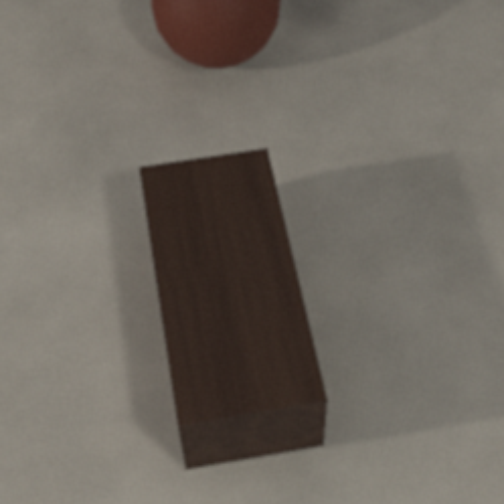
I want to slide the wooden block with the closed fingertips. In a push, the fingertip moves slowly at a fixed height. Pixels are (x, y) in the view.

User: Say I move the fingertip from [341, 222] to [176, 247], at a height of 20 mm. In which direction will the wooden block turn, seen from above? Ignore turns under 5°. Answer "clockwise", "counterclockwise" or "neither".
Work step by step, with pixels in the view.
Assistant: In the view, it goes mostly left.
The center of mass is at [228, 301].
The push's line passes above the center of mass.
Pushing left, above the center of mass, turns it counterclockwise.
Answer: counterclockwise
